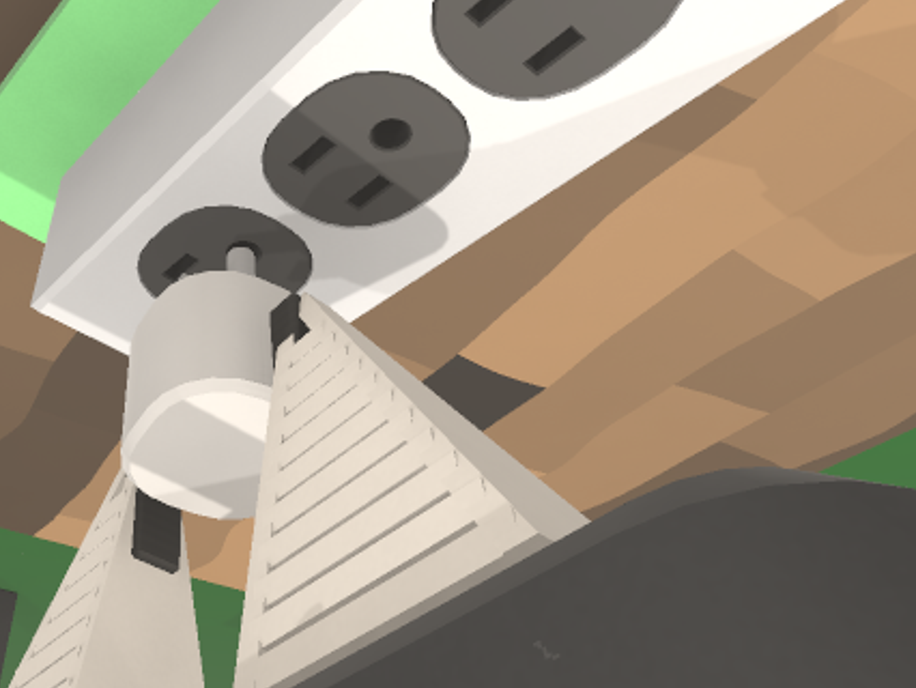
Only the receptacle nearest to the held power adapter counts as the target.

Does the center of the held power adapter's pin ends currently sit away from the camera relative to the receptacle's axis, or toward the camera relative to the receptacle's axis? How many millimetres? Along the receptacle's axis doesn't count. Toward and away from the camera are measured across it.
toward, 7 mm

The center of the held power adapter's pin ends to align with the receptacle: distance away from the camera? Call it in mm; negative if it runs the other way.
7

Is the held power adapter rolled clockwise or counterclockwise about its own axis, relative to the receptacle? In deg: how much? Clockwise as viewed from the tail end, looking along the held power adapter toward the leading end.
counterclockwise, 9°

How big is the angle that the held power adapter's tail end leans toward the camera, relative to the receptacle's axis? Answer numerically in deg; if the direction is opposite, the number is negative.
9

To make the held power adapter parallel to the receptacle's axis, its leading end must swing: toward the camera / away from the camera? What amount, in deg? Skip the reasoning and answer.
toward, 9°

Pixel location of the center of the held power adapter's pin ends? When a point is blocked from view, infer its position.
(223, 278)

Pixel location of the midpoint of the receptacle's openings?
(224, 269)

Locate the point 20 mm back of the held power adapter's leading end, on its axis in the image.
(225, 359)

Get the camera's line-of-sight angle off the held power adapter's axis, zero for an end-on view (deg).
40°

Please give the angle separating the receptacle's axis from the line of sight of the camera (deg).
48°

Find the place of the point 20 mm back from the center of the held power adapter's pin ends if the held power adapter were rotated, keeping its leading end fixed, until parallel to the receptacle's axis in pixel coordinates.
(217, 371)

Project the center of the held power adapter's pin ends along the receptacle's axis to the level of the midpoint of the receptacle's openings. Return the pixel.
(226, 244)
